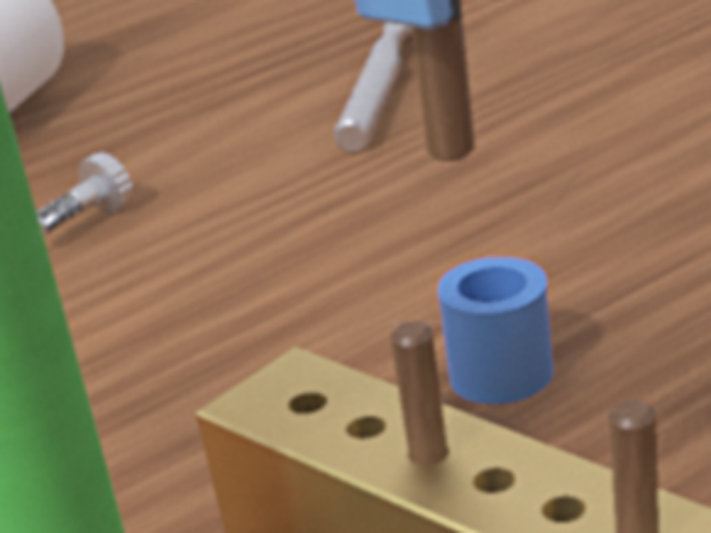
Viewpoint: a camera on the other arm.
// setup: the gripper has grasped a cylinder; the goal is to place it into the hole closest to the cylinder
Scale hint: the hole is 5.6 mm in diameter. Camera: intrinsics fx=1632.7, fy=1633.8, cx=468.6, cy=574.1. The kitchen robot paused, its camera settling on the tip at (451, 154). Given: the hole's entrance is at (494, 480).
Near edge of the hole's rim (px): (495, 493)
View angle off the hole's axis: 53.6°
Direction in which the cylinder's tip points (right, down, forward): [0.09, 0.78, 0.62]
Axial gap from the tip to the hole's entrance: 45.2 mm
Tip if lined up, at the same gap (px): (457, 151)
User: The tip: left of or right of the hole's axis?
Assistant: Left
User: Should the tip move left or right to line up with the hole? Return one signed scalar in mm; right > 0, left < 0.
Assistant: 0.6
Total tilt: 1.3°
